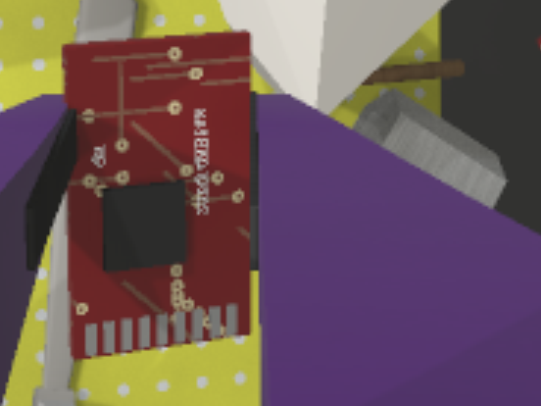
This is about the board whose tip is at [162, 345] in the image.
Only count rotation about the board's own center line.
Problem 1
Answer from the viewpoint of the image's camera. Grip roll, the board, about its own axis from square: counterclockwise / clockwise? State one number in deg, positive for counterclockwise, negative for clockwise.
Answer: 20
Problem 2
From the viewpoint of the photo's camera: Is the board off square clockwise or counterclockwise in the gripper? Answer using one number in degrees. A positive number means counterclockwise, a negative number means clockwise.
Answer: 20
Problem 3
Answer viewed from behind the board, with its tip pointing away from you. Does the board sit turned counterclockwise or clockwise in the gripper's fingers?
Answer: Counterclockwise
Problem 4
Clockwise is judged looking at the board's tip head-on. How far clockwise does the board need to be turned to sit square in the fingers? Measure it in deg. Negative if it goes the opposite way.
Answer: -20
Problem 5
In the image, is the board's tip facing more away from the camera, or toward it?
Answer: Away
